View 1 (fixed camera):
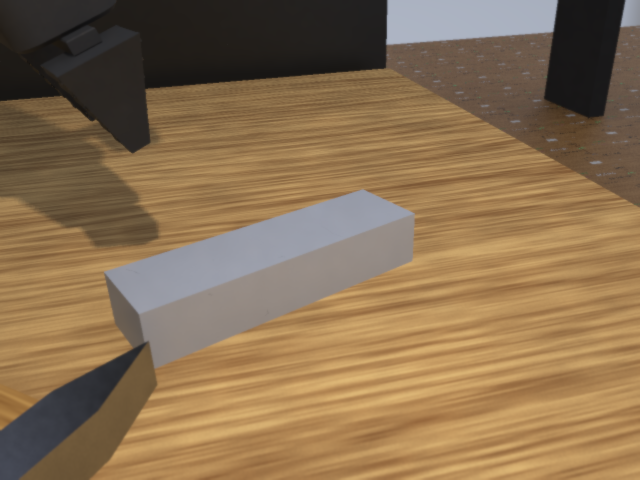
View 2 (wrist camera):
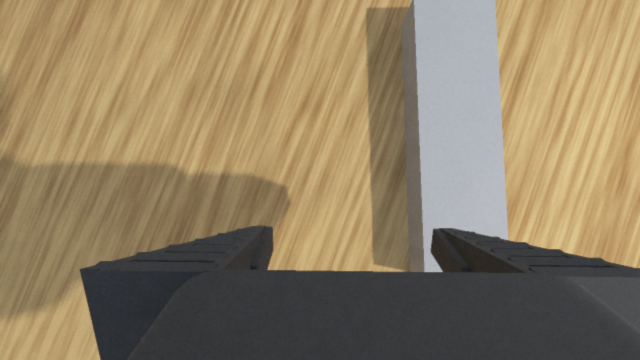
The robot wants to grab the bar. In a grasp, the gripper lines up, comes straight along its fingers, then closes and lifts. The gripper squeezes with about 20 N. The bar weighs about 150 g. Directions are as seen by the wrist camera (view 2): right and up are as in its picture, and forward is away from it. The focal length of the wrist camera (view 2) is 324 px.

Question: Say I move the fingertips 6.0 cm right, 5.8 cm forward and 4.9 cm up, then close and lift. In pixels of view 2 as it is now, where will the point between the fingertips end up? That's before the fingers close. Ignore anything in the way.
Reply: (456, 125)

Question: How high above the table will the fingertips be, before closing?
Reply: 2.1 cm

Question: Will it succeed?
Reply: Yes.
